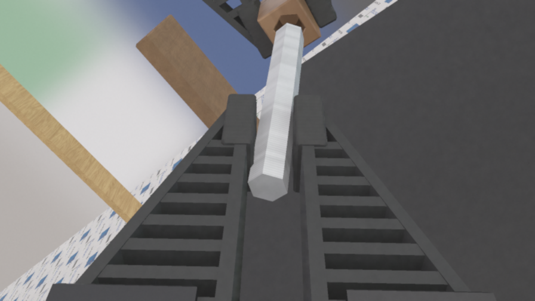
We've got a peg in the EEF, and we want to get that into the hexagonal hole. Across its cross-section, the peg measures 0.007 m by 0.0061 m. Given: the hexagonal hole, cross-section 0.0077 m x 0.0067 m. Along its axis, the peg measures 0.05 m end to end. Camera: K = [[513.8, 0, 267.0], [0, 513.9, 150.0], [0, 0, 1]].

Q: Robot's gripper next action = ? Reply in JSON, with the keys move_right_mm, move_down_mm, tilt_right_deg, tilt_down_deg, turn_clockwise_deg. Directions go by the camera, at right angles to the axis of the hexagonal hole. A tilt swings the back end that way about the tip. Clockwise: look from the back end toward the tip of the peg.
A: {"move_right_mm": -0.1, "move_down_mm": -0.1, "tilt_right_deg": 5, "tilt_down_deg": -16, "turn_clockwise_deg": -21}
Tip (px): (290, 35)
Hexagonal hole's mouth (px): (289, 29)
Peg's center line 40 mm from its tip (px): (273, 149)
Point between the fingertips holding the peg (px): (274, 119)
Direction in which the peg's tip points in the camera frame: [0.11, -0.68, 0.72]
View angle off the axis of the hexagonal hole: 14 degrees

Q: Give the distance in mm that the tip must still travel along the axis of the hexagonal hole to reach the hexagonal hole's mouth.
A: Unclear when looking along the axis: about 4 to 18 mm. A look from the side would help.
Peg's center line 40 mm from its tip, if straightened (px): (293, 98)
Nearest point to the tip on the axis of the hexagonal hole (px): (289, 35)
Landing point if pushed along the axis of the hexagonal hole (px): (289, 29)
